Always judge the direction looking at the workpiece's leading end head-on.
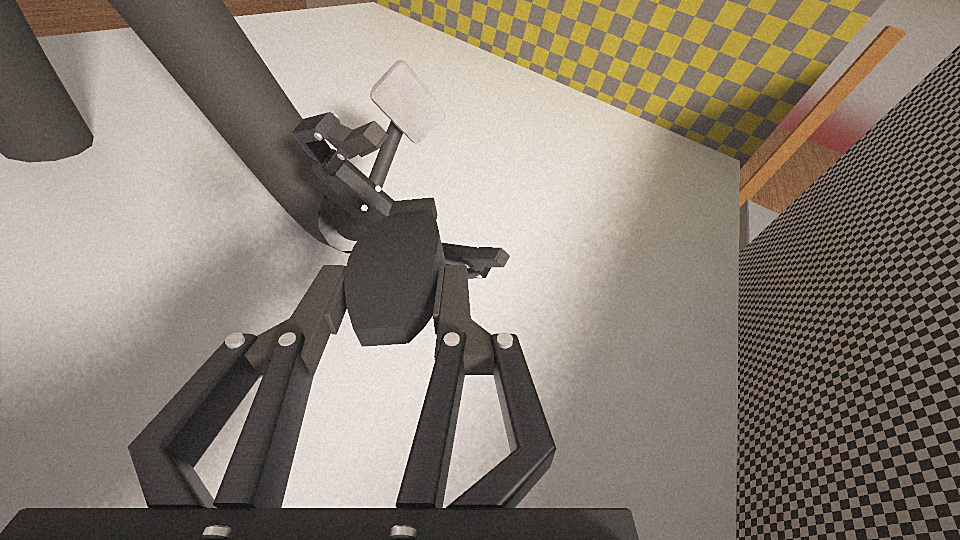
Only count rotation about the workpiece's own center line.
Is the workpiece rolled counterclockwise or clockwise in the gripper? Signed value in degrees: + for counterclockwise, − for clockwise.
-6
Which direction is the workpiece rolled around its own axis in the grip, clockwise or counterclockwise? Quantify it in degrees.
Clockwise, 6 degrees
